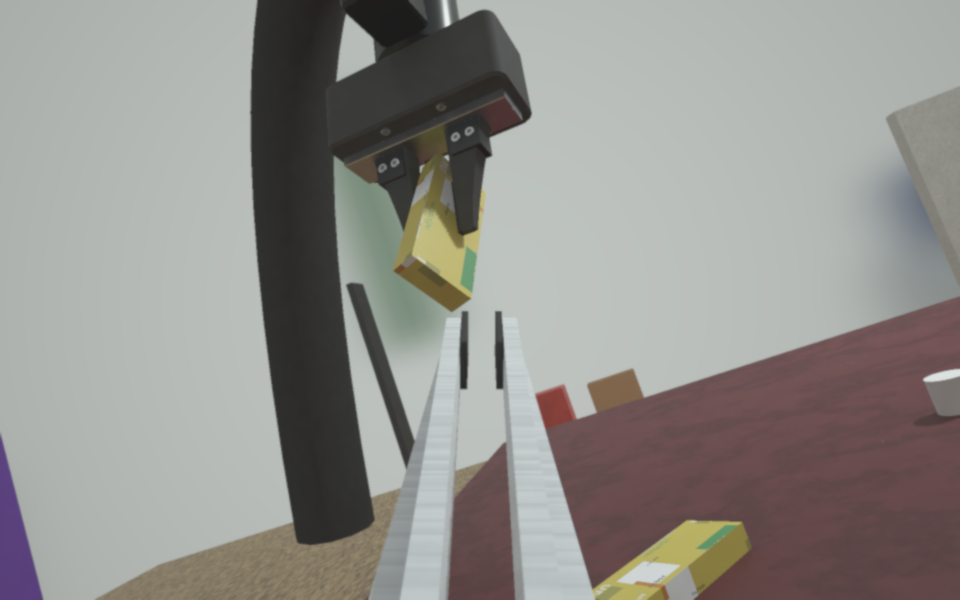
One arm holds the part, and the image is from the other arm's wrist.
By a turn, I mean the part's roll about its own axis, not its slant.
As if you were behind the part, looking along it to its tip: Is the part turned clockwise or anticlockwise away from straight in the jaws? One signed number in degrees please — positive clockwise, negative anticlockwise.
20
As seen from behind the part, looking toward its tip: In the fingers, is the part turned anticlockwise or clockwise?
Clockwise
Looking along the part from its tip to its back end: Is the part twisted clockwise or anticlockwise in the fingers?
Anticlockwise
